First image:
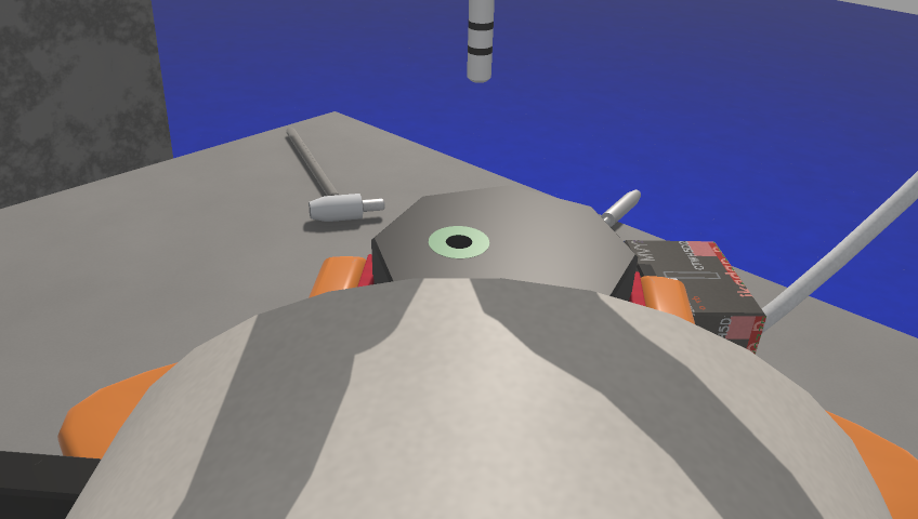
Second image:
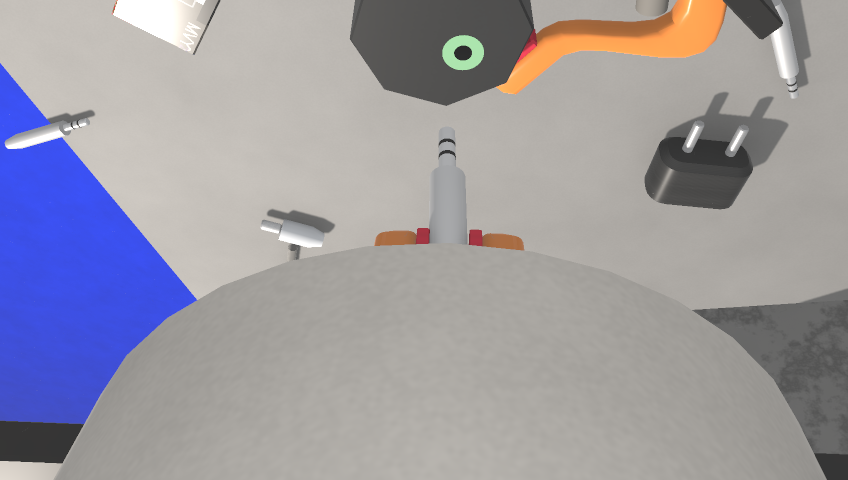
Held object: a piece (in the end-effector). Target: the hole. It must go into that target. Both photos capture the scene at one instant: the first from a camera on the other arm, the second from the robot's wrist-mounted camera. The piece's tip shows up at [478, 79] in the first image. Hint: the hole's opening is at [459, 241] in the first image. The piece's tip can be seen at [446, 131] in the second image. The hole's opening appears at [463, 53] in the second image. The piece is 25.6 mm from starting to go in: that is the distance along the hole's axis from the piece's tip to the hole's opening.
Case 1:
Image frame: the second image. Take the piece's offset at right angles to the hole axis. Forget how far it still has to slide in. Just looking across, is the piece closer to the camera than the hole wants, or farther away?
farther away
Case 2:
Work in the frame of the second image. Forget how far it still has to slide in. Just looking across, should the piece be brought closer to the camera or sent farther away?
closer
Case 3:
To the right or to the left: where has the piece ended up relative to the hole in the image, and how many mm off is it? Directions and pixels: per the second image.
To the left, 4 mm
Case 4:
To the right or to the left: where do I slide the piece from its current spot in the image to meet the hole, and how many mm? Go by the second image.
To the right, 4 mm
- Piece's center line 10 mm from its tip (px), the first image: [481, 10]
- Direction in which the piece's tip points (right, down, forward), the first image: [-0.02, 0.84, 0.55]
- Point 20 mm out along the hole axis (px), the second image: [464, 108]
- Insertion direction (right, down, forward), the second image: [0.01, -0.77, 0.64]
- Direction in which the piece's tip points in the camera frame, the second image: [0.01, -0.77, 0.64]
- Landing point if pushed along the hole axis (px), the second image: [446, 58]
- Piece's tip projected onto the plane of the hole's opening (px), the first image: [472, 231]
